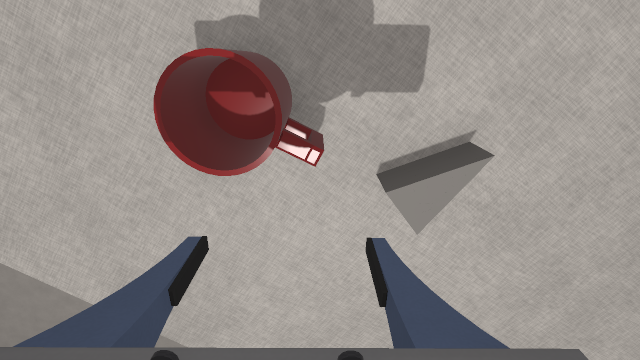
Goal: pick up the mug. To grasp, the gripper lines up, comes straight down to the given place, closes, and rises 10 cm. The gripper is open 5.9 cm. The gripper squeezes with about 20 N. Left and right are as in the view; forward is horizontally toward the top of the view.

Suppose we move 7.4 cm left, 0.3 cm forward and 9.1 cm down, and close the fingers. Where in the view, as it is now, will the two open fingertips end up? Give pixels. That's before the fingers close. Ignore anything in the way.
(137, 160) and (229, 162)

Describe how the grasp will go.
A finger hits the mug on the way in.
